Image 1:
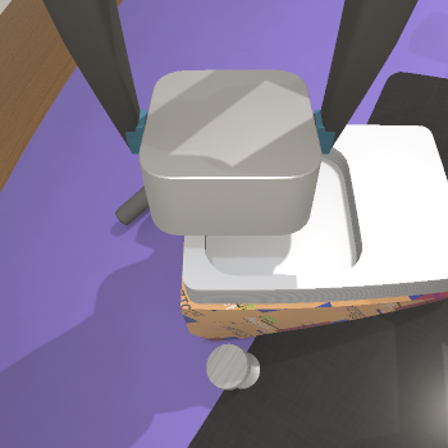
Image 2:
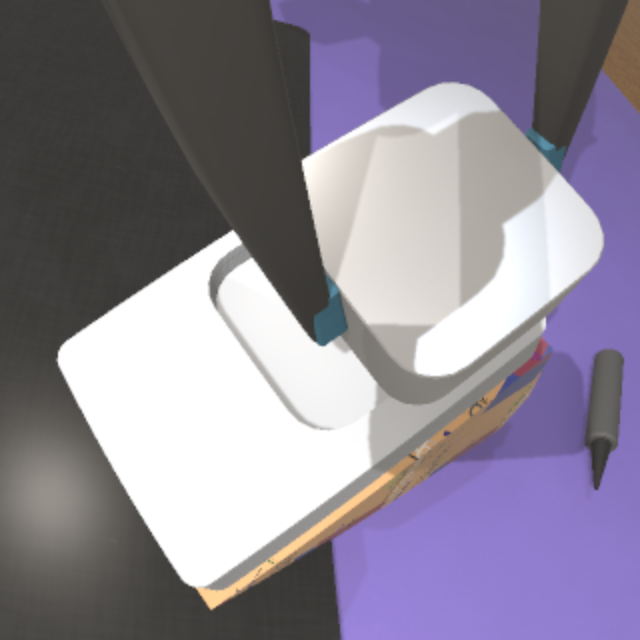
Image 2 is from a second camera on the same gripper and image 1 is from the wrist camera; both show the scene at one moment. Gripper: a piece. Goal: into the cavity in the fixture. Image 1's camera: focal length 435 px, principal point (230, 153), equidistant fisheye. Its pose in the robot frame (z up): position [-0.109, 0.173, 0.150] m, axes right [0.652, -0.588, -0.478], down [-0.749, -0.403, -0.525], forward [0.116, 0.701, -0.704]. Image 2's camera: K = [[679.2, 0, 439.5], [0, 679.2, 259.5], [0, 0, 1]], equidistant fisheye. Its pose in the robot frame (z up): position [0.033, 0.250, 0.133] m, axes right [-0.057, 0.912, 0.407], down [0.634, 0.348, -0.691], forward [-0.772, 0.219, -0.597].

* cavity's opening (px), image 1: (282, 203)
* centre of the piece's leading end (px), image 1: (230, 175)
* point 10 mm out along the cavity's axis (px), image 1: (284, 189)
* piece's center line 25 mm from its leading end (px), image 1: (230, 124)
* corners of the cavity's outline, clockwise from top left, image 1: (208, 143), (344, 143), (366, 271), (203, 275)
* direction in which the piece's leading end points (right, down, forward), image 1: [0.01, 0.72, 0.70]
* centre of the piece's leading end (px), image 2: (427, 265)
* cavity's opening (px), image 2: (343, 292)
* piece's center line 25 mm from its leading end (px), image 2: (443, 222)
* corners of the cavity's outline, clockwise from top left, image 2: (192, 275), (367, 164), (504, 309), (317, 449)
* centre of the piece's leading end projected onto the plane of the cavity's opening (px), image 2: (426, 276)
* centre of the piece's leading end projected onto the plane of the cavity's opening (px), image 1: (230, 183)
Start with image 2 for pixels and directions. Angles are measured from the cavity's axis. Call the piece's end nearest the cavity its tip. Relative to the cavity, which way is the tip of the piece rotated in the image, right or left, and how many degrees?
Left, 5 degrees
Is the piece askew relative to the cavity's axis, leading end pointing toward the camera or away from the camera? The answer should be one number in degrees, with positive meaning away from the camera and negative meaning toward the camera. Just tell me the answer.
7
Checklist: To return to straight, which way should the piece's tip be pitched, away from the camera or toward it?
The tip should be pitched 7° toward the camera.
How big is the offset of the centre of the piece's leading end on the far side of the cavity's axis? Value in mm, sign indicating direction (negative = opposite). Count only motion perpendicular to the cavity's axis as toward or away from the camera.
3
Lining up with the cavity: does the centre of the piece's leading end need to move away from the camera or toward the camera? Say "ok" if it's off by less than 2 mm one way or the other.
toward
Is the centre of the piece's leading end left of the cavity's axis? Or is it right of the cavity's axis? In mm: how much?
right, 21 mm
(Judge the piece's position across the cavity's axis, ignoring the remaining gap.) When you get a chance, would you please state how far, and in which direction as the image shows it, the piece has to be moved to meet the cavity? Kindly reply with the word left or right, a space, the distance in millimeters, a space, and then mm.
left 21 mm
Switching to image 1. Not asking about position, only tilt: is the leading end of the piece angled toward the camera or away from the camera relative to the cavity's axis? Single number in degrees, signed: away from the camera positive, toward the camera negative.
-9
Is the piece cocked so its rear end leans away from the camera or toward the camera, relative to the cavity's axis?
away
